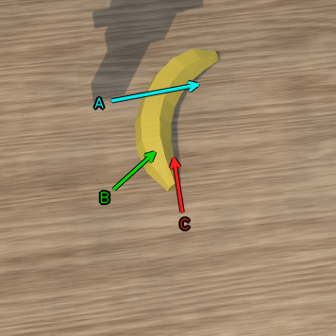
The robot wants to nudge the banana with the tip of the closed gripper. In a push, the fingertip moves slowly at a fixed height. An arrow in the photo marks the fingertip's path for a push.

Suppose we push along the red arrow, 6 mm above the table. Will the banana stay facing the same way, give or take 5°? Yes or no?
Yes
